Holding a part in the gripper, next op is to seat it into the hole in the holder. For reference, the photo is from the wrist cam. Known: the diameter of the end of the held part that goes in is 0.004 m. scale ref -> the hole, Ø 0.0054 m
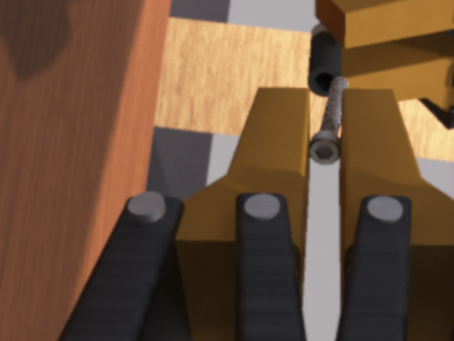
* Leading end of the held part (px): (339, 84)
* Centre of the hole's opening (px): (324, 82)
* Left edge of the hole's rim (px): (313, 82)
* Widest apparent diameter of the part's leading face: 17 px
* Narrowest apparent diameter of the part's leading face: 15 px
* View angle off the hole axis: 29.9°
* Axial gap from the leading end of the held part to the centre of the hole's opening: 6 mm
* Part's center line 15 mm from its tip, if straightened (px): (340, 119)
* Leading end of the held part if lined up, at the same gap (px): (324, 94)
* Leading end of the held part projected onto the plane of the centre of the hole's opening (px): (339, 71)
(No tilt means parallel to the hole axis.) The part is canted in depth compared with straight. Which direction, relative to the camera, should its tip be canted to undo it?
Toward the camera
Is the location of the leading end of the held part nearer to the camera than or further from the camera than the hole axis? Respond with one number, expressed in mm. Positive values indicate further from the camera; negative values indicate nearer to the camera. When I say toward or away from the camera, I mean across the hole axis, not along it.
-3
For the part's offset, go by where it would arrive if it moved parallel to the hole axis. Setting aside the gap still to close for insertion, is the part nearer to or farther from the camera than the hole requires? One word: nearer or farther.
nearer
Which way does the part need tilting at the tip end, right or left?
Left
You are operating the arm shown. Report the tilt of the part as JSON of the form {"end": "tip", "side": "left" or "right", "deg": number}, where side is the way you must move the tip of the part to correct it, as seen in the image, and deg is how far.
{"end": "tip", "side": "left", "deg": 6.2}
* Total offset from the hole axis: 5 mm
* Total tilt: 7.4°
